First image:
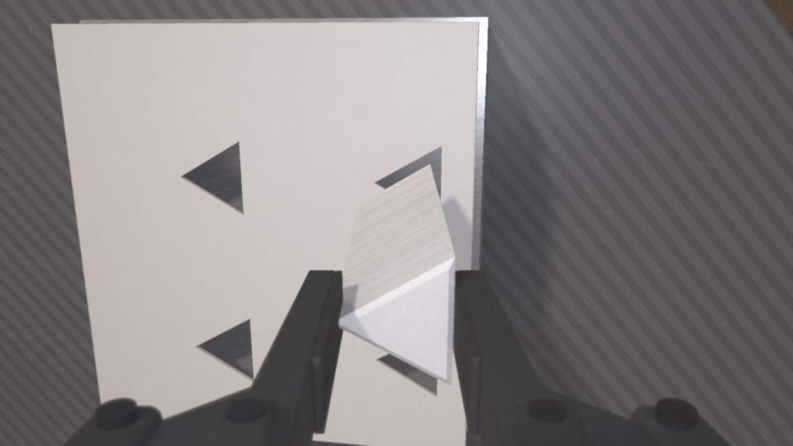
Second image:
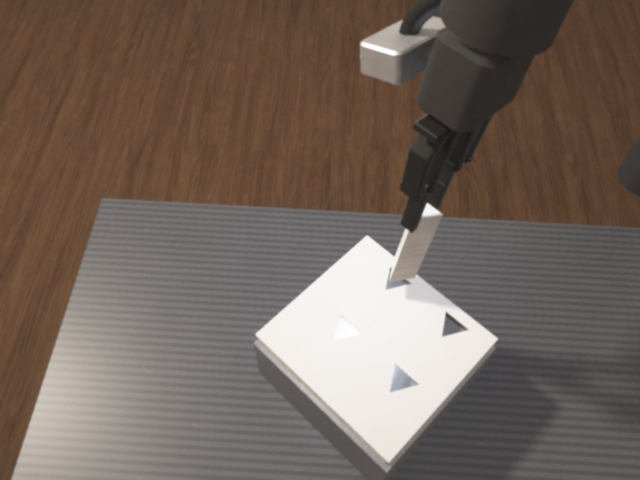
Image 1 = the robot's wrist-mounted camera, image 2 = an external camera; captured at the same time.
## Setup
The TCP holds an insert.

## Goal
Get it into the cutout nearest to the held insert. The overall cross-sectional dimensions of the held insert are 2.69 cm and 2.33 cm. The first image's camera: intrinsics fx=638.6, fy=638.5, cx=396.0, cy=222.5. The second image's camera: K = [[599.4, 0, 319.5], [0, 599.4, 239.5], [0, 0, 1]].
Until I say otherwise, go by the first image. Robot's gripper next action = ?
Tilt the insert's rear end 9° left, pivoting on its tip. Move the insert 2.1 mm right and 3.0 mm up in the image. Then guide it straight in.

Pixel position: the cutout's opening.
[418, 184]

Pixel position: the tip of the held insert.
[405, 203]

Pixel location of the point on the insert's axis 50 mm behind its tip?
[408, 251]

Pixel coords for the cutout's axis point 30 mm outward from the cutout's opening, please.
[407, 203]

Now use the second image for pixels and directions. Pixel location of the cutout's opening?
[395, 280]

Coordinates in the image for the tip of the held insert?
[398, 274]

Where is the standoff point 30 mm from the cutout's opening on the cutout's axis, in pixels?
[399, 264]

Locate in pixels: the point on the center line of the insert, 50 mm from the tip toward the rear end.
[411, 241]

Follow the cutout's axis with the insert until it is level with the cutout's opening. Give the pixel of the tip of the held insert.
[396, 283]

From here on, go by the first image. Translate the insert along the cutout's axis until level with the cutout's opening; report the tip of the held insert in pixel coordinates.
[412, 192]

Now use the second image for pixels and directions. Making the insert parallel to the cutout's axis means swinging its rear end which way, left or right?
Left
